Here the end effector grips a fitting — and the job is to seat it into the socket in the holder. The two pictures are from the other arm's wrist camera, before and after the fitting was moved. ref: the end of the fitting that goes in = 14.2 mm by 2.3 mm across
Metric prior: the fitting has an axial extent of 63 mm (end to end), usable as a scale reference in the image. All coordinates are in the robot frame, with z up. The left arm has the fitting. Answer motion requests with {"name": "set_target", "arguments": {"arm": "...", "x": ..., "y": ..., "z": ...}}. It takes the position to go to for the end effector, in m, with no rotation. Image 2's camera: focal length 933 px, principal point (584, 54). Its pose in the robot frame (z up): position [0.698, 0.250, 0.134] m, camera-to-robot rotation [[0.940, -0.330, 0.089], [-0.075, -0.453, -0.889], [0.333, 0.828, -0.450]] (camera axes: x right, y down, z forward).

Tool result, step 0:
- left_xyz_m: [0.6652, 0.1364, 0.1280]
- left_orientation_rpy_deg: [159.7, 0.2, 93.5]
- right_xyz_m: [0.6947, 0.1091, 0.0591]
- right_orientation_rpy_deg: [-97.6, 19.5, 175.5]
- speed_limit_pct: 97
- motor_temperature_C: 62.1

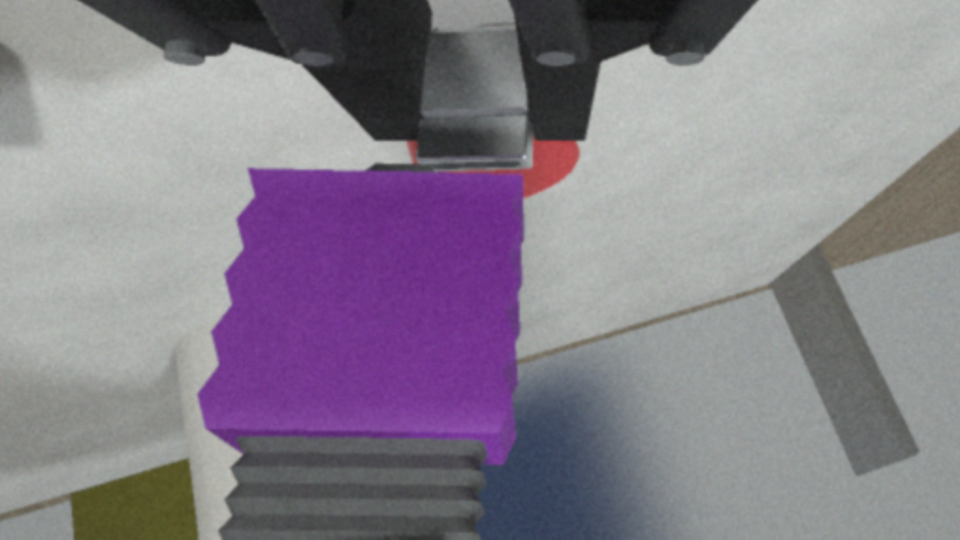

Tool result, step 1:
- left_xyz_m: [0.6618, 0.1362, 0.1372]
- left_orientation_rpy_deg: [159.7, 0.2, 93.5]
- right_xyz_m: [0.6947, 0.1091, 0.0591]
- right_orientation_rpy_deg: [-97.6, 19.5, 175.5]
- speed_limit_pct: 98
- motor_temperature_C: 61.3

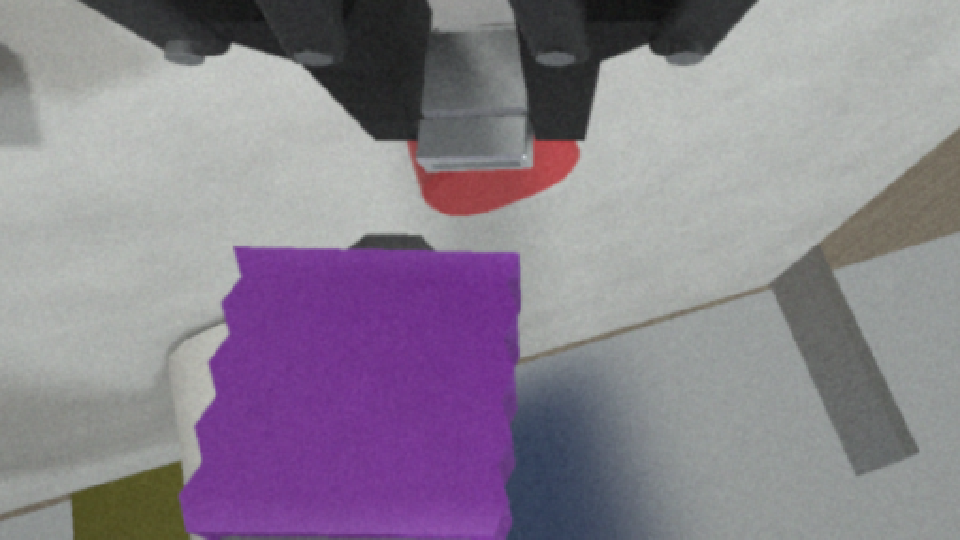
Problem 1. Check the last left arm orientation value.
[159.7, 0.2, 93.5]
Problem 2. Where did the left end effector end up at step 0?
[0.6652, 0.1364, 0.1280]
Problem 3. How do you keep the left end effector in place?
{"name": "set_target", "arguments": {"arm": "left", "x": 0.6618, "y": 0.1362, "z": 0.1372}}
